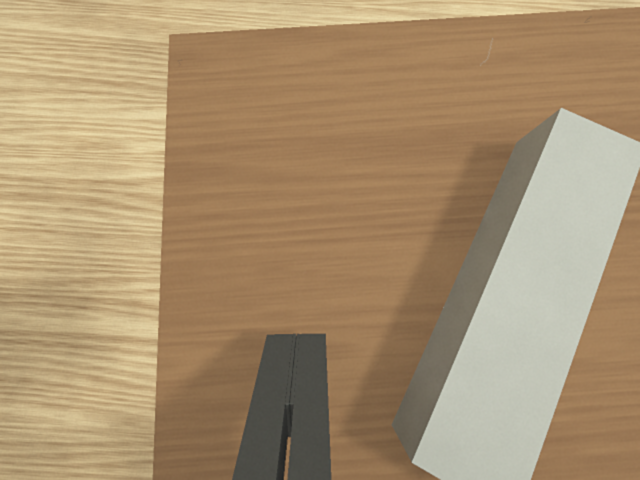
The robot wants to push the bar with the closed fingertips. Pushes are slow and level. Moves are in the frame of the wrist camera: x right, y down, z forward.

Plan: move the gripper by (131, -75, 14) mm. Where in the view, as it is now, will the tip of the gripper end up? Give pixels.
(583, 174)

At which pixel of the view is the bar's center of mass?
(516, 288)

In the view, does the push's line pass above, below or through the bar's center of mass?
Above it

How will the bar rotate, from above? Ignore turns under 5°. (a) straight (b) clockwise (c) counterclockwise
b

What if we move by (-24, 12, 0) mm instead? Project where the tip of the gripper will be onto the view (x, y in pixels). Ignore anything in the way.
(239, 377)

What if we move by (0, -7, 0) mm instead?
(297, 330)

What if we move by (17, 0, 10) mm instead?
(336, 339)

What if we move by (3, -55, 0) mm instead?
(305, 215)
